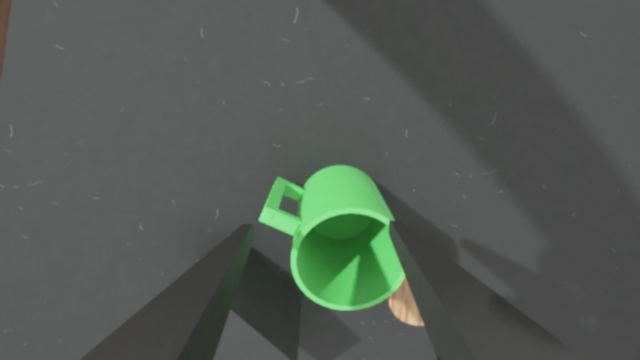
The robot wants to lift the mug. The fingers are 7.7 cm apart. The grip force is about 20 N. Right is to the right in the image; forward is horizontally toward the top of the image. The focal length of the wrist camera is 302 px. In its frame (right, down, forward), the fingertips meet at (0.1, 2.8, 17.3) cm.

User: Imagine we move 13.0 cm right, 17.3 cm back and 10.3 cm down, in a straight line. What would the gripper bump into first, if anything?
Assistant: The mug
